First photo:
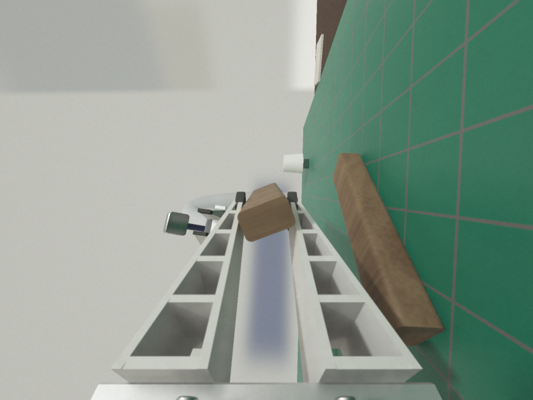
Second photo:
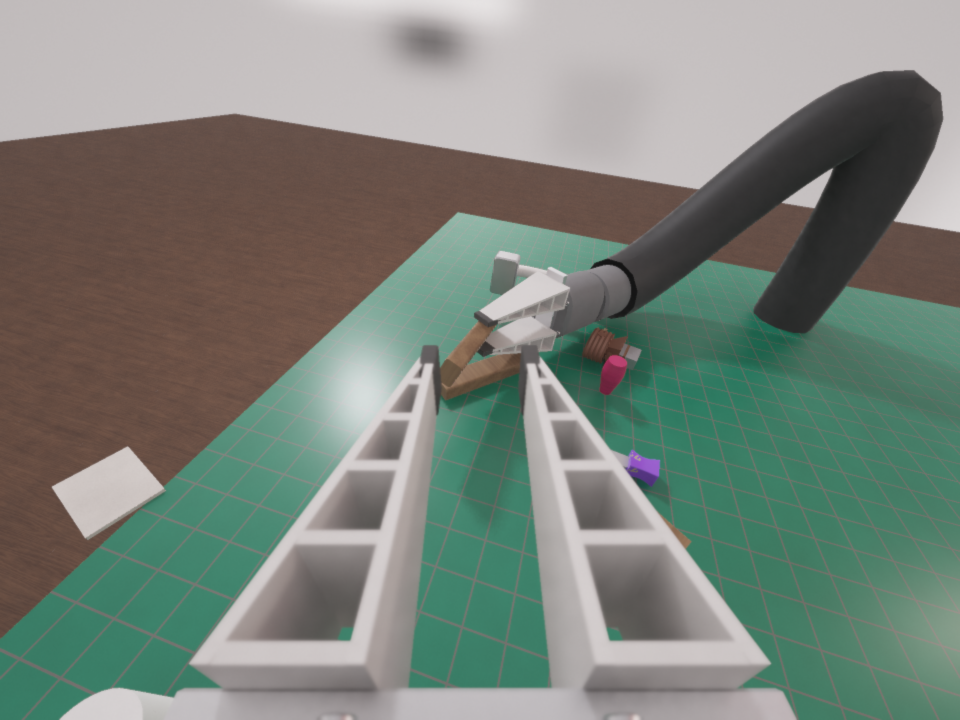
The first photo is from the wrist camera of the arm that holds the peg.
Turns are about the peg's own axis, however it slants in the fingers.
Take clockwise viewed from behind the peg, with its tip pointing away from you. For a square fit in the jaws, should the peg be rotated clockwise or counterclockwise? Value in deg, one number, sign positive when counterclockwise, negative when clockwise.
-21
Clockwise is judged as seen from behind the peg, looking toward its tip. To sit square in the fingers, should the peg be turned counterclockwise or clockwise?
Clockwise
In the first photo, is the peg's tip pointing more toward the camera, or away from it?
Away
